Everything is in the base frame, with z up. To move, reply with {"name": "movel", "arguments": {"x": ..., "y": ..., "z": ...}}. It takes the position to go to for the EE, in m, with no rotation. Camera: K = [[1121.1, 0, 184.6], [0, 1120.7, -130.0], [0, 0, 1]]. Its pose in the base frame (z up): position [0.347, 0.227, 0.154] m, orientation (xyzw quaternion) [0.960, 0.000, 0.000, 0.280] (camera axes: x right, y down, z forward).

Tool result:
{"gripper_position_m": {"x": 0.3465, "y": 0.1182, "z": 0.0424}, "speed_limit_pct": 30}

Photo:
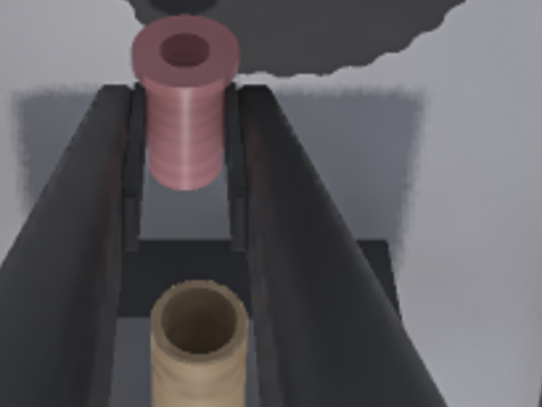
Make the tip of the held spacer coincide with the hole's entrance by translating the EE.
{"name": "movel", "arguments": {"x": 0.3487, "y": 0.0853, "z": 0.0439}}
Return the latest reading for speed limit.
30%
